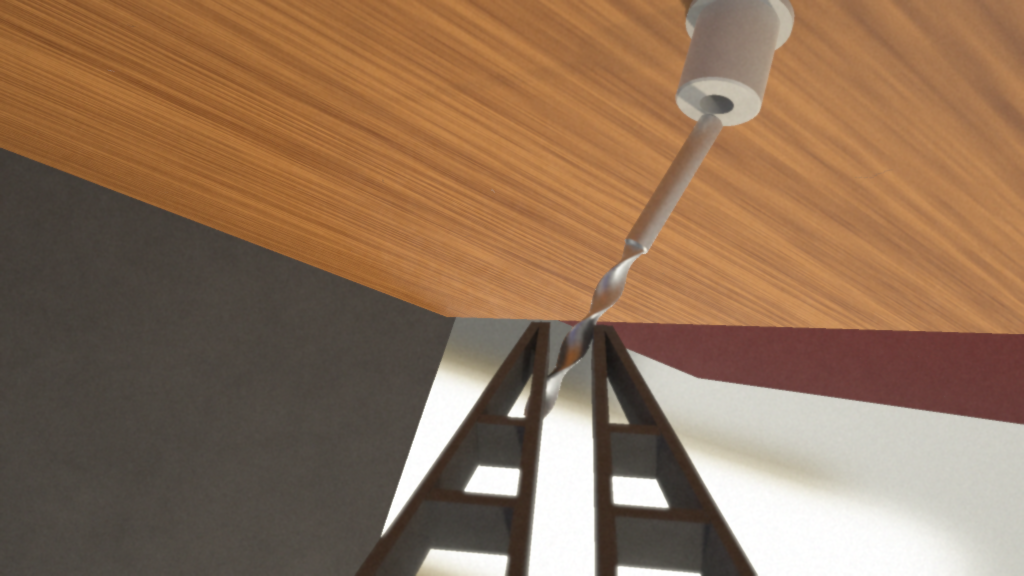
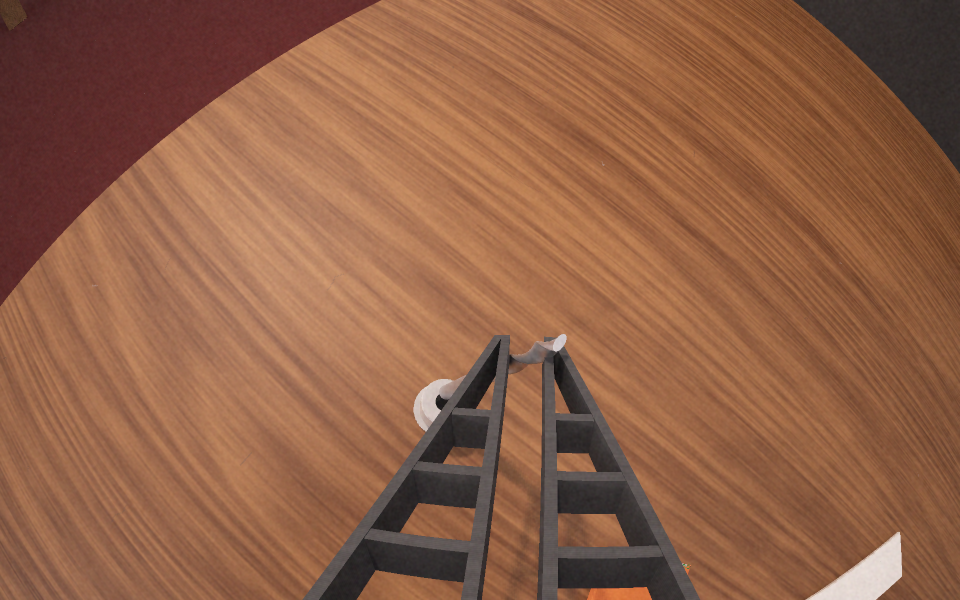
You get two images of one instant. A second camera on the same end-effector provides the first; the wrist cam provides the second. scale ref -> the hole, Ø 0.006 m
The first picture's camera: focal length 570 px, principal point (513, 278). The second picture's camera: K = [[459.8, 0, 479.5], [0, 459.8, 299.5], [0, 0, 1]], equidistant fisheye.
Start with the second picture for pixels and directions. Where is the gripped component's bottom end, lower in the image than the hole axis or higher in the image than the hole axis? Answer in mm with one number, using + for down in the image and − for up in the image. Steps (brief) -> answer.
Leading end at (445, 392), hole at (445, 401)
Gap along the axis ≈ 1.7 mm
Pushed straight in, it lands at (445, 393)
Its miss has a component of 8.3 px up in the image
Scale that way ≈ 3.13 px/mm
Offset = 8.3 / 3.13 = 2.7 mm
=> -2.7
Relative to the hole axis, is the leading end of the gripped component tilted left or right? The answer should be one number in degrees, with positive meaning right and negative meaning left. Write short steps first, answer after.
Leading end at (445, 392)
50 mm back along its center line: (525, 358)
If it were straight, that would be at (466, 350)
The difference has a component of 59.9 px right
At about 4.68 px/mm, that's 59.9 / 4.68 = 12.8 mm
Its tail end leans asin(12.8 / 50) = 15° that way, so its leading end points left
=> -15
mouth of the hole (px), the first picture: (716, 104)
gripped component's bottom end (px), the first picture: (712, 120)
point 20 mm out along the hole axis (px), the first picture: (690, 204)
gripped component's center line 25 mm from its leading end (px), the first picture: (644, 231)
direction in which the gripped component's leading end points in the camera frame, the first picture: [0.53, -0.83, 0.15]
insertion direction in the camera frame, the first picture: [0.30, -0.93, 0.21]
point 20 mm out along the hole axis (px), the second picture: (451, 390)
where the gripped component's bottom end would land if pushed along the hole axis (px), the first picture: (714, 112)
